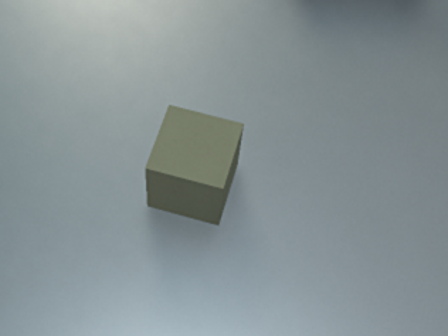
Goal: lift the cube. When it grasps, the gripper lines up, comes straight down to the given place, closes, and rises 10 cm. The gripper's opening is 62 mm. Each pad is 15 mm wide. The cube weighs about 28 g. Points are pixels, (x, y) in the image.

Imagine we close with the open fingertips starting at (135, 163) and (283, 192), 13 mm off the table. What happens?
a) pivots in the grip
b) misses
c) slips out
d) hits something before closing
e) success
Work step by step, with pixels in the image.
Way in: clear.
The fingers overlap it by 18 mm from their tips.
Width at the pads: 30 mm
Once gripped, the pads press on it head-on.
Weight: about 28 g
Center of mass: (194, 166), 2 mm horizontally from the middle of where it's gripped
The pads can hold that.
Answer: e
